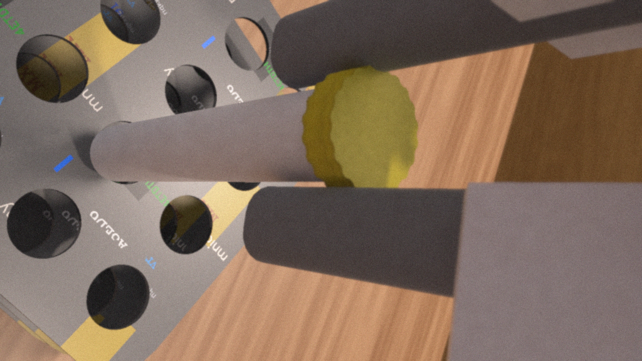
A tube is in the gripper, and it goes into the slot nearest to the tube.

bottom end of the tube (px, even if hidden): [116, 153]
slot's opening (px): [125, 152]
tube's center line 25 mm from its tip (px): [155, 150]
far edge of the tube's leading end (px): [140, 149]
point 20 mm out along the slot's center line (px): [155, 147]
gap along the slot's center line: 7 mm
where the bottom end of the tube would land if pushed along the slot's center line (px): [107, 155]
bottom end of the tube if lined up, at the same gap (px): [135, 150]
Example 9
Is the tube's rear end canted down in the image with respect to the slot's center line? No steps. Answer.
yes
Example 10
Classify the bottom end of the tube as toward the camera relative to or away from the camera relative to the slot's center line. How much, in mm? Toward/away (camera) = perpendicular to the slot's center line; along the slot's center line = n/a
6 mm toward
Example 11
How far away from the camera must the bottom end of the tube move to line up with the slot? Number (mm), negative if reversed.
+6
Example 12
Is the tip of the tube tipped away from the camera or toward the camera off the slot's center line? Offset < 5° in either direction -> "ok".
ok
